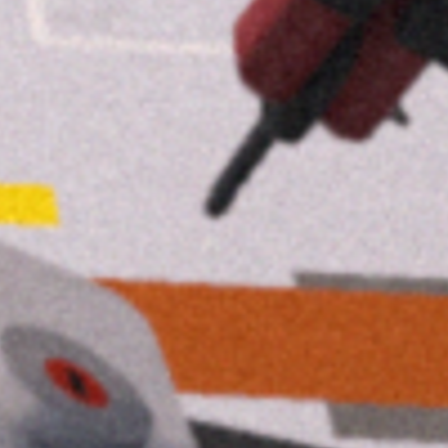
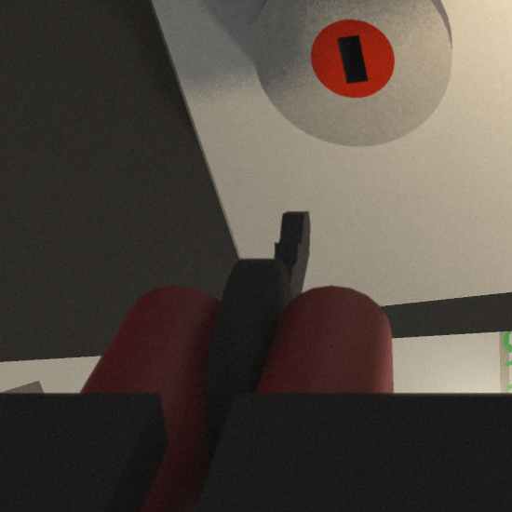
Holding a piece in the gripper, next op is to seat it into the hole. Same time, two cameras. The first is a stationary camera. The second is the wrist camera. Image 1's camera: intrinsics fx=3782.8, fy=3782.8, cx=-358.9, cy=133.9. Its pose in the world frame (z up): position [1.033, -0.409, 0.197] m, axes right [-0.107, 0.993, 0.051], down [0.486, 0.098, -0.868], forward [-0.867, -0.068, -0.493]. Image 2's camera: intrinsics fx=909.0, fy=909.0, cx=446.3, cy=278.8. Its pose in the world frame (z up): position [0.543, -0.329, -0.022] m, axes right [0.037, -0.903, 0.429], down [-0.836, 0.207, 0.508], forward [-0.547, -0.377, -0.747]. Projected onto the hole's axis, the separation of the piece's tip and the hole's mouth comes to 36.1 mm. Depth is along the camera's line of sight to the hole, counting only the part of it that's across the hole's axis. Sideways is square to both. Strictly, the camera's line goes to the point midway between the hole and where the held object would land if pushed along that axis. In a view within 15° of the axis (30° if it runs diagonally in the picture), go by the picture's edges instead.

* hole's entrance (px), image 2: x=352, y=59
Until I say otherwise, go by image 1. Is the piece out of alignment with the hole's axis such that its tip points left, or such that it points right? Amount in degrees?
0 deg
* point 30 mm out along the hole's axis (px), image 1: x=171, y=245
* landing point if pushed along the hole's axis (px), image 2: x=328, y=88
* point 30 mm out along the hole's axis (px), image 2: x=333, y=159
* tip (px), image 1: x=210, y=214
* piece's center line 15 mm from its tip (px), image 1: x=259, y=143
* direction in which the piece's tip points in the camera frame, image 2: [0.00, -0.62, 0.79]
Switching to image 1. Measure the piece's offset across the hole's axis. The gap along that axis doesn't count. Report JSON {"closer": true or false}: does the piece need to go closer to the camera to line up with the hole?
{"closer": true}
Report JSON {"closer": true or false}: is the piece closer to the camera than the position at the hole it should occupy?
{"closer": false}
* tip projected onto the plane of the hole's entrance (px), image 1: x=95, y=379
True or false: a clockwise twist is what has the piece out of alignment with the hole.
True
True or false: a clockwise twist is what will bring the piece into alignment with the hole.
False
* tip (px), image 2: x=299, y=218
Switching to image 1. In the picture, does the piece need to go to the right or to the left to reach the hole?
It needs to go to the left.
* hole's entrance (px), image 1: x=76, y=382
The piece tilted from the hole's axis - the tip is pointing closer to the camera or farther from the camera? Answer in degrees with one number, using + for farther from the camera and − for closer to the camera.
0
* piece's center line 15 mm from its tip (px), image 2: x=282, y=293
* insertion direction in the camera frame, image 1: [-0.48, 0.78, 0.40]
